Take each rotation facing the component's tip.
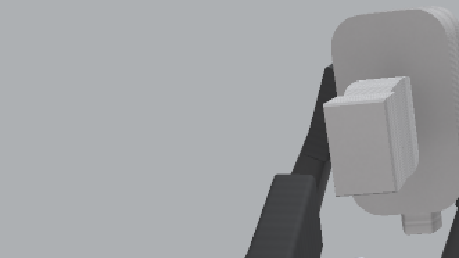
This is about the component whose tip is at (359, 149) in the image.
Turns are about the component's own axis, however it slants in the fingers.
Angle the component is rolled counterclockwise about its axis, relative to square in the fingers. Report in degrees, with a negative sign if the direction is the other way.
24

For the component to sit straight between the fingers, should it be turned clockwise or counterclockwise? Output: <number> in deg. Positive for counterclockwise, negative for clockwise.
-24

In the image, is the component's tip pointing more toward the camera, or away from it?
toward
